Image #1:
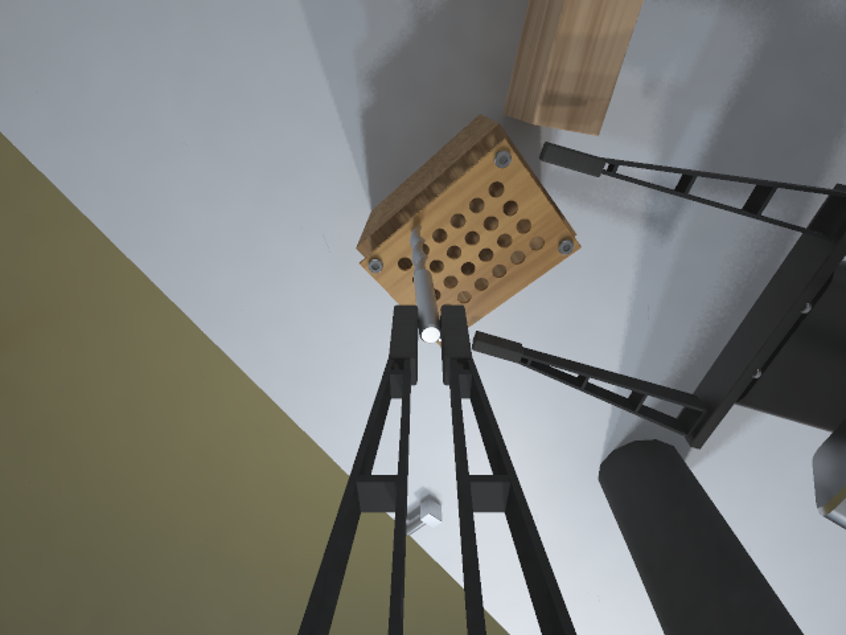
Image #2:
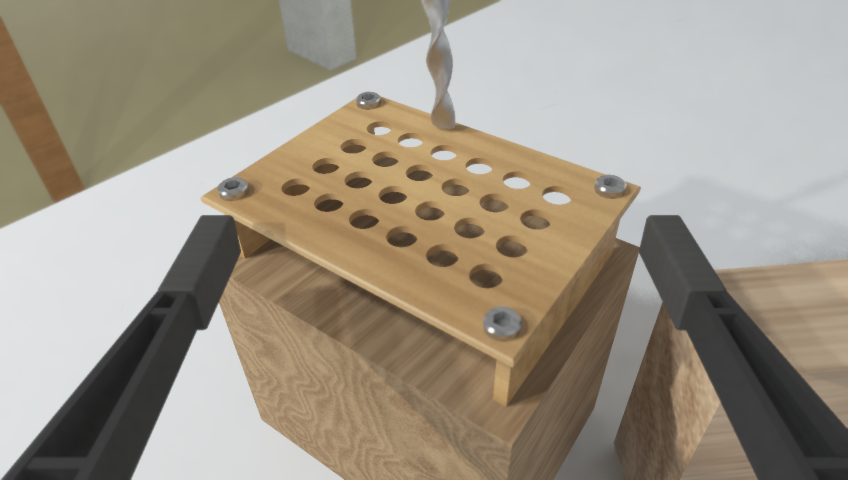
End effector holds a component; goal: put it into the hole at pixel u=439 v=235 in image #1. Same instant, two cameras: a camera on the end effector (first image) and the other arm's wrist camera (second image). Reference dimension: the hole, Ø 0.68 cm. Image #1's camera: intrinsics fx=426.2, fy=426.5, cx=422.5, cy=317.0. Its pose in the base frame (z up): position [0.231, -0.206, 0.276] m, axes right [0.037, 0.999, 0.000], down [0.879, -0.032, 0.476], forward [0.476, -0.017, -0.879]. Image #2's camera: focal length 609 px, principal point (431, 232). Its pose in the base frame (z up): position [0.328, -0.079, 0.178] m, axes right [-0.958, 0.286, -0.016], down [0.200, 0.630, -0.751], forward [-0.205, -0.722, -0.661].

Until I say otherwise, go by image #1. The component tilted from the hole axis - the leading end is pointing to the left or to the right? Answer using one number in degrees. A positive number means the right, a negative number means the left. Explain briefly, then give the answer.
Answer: Leading end at (416, 230)
50 mm back along its center line: (423, 284)
If it were straight, that would be at (414, 275)
The difference has a component of 9.1 px to the right
At about 2.96 px/mm, that's 9.1 / 2.96 = 3.1 mm
Its rear end leans asin(3.1 / 50) = 4° that way, so its leading end points to the left
So: -4
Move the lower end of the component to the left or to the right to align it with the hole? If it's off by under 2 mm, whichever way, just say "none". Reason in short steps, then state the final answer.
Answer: Leading end at (416, 230), hole at (439, 235)
Gap along the axis ≈ 1.4 mm
Pushed straight in, it lands at (416, 229)
Its miss has a component of 23.1 px to the left
Scale that way ≈ 2.26 px/mm
Offset = 23.1 / 2.26 = 10.2 mm
So: Right
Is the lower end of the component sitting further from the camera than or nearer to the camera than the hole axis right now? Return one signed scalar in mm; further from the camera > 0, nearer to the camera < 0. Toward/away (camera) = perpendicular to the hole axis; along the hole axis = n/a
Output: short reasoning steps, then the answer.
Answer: Image #1: leading end at (416, 230), hole at (439, 235)
Image #2: leading end at (443, 124), hole at (444, 152)
Let g be the gap along the axis, d the offset away from image #1's camera, and s the offset to the right in image #1
s ≈ -10.3 mm
In image #1 it looks -3.4 mm out along the axis: 0.3 g + 0.95 d + 0.08 s = -3.4
In image #2 it looks 7.1 mm out along the axis: 0.83 g - 0.17 d - 0.53 s = 7.1
Solving: g = 1.3 mm, d = -3.1 mm
So: -3.1
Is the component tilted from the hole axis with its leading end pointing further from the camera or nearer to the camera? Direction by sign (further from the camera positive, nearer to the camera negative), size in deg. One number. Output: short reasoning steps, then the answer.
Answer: Leading end at (416, 230)
50 mm back along its center line: (423, 284)
If it were straight, that would be at (414, 275)
The difference has a component of 9.9 px further from the camera
At about 2.73 px/mm, that's 9.9 / 2.73 = 3.6 mm
Its rear end leans asin(3.6 / 50) = 4° that way, so its leading end points nearer to the camera
So: -4
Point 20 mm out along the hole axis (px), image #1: (441, 251)
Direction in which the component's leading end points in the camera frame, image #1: [-0.06, -0.54, 0.84]
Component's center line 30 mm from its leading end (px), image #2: (436, 15)
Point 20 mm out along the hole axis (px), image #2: (443, 78)
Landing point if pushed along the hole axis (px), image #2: (443, 129)
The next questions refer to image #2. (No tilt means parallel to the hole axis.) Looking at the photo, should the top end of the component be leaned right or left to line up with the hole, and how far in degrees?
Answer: Right, 3°
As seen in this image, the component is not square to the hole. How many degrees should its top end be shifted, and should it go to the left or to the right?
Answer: 3 degrees, to the right
